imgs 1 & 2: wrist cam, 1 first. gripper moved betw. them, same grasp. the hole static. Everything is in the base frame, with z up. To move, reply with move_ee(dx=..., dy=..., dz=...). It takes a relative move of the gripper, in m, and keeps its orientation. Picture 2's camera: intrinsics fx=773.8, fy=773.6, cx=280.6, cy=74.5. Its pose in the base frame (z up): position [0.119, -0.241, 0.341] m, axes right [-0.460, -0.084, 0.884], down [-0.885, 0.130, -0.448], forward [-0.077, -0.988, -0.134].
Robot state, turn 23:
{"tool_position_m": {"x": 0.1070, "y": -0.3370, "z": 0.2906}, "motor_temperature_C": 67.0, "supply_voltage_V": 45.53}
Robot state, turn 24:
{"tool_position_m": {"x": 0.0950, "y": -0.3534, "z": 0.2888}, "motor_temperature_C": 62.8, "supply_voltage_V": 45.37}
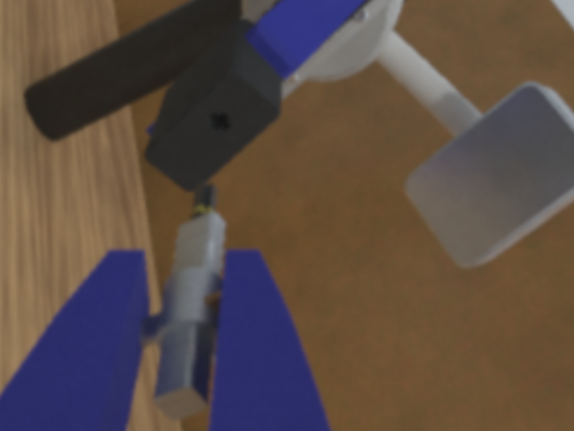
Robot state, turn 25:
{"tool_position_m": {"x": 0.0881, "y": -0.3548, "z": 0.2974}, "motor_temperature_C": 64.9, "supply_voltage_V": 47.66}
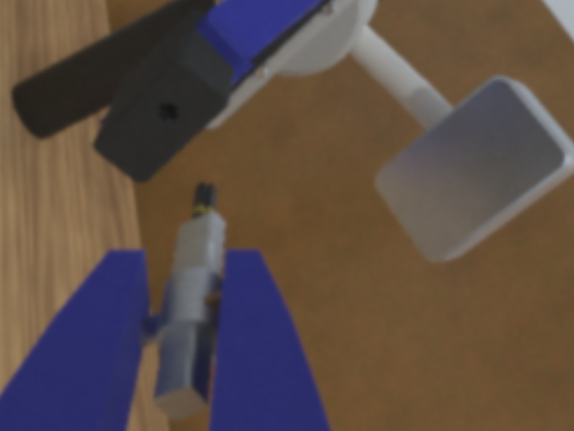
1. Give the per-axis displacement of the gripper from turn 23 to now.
{"x": -0.0189, "y": -0.0178, "z": 0.0068}
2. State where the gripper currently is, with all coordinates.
{"x": 0.0881, "y": -0.3548, "z": 0.2974}
